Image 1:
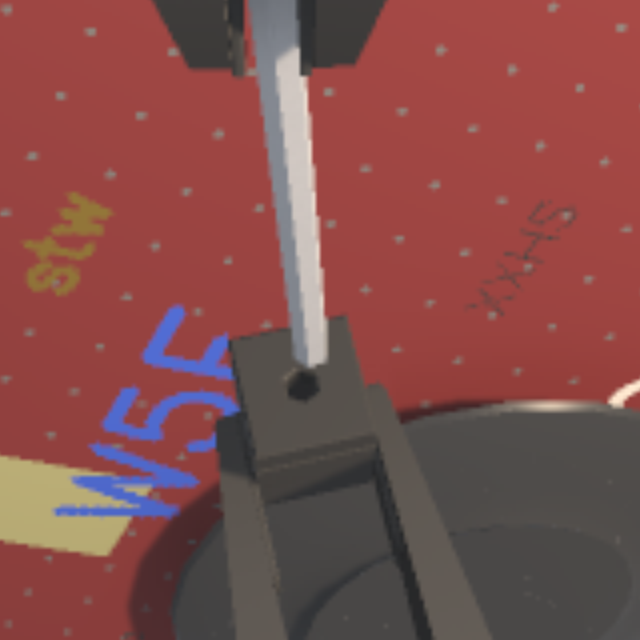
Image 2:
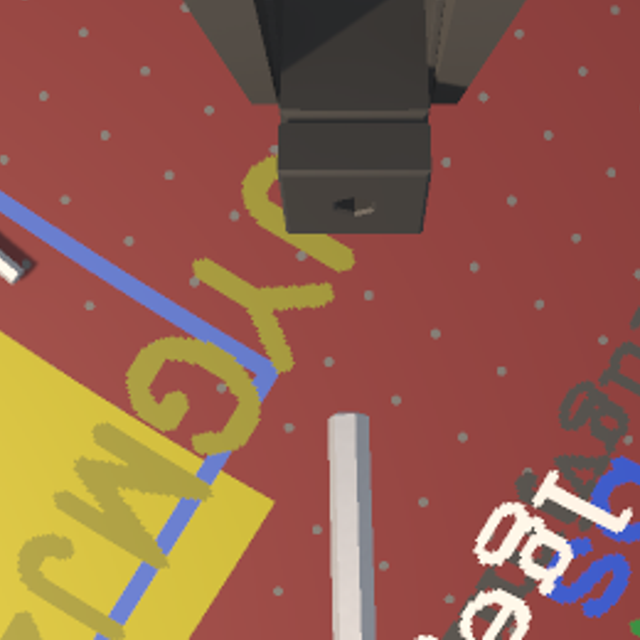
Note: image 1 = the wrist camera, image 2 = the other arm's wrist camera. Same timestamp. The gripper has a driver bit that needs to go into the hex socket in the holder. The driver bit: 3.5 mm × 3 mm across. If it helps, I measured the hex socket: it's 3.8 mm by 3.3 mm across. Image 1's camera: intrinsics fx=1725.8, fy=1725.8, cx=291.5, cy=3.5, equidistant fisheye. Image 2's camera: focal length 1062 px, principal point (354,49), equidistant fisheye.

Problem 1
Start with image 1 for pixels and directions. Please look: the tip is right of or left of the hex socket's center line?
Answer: Right

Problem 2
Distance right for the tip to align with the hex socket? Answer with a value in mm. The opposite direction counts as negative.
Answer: -1.2
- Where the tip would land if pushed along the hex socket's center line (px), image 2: (348,191)

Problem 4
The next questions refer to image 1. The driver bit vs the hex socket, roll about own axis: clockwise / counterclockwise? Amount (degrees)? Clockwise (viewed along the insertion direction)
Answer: Can't tell exactly from this view: probably between 27° clockwise and 5° counterclockwise. I'd look again from closer, or from another side.
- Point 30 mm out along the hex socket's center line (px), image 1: (297,290)
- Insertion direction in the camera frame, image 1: [0.02, 0.51, 0.86]
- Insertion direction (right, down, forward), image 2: [0.00, -0.84, 0.54]
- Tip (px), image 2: (348,415)
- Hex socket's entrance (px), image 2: (354,206)

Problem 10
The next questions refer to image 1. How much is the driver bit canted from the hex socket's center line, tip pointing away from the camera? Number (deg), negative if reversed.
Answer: 0
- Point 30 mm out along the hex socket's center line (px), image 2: (354,520)
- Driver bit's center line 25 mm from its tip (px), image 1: (301,260)
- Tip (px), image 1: (311,352)
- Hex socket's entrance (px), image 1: (301,385)
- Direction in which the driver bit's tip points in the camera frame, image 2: [-0.03, -0.84, 0.54]
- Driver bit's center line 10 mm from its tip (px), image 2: (351,530)
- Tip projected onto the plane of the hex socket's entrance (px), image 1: (312,413)

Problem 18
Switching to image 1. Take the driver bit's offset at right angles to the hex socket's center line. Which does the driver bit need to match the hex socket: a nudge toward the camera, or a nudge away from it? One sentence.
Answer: It needs a nudge away from the camera.

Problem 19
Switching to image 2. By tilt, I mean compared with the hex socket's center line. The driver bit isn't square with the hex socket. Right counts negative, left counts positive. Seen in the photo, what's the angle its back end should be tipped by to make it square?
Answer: 2°

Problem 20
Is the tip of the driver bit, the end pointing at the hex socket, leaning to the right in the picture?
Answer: No
